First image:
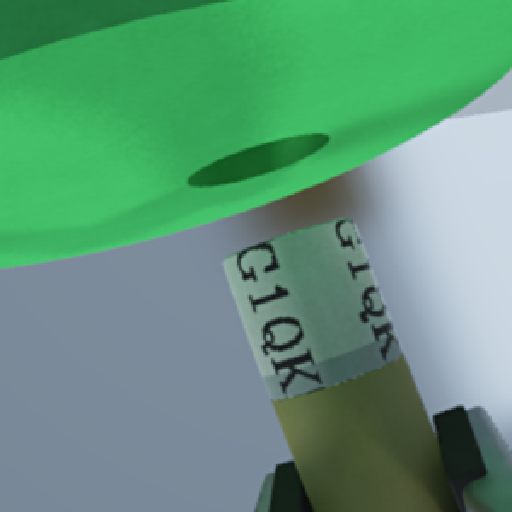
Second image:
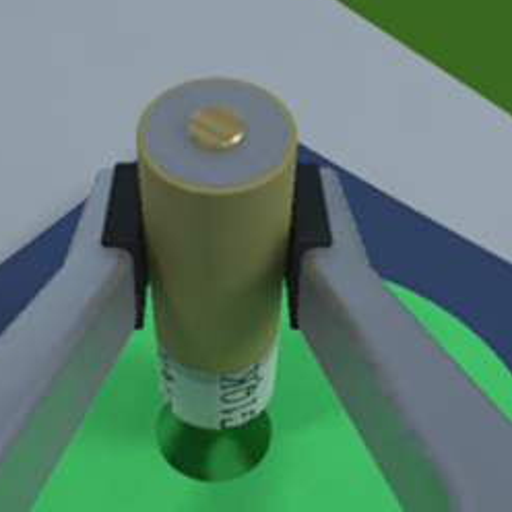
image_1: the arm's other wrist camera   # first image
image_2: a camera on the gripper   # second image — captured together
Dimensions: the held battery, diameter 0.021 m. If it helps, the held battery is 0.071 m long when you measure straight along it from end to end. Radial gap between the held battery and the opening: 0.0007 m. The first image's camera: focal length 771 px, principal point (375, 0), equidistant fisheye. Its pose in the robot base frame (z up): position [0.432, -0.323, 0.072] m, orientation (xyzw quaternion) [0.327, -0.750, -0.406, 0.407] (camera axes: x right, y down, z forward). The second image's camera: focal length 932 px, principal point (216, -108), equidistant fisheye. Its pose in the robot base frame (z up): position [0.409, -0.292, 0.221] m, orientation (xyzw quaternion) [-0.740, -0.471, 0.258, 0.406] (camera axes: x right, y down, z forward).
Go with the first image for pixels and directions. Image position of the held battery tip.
(287, 239)

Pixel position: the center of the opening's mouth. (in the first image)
(259, 161)

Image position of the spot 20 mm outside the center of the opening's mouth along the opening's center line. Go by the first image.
(303, 290)

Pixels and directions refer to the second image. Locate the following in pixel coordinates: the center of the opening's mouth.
(213, 431)

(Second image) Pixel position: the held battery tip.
(216, 380)

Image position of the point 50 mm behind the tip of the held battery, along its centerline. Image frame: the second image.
(216, 223)

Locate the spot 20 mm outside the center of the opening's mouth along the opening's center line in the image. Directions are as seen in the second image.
(213, 385)

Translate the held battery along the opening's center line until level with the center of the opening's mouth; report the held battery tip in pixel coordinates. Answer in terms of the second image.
(216, 407)

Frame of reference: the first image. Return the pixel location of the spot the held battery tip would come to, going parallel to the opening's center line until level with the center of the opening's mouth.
(263, 167)

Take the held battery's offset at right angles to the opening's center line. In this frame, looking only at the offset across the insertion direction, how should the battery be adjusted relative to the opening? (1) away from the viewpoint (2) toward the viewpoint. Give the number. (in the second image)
2

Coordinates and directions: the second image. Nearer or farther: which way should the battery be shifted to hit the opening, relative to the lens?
Nearer

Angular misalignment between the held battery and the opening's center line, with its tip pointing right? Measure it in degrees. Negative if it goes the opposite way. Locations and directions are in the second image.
0

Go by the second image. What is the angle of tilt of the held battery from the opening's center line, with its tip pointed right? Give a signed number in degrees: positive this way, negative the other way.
0

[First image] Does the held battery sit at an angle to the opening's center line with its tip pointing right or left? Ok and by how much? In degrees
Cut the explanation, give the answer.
0°
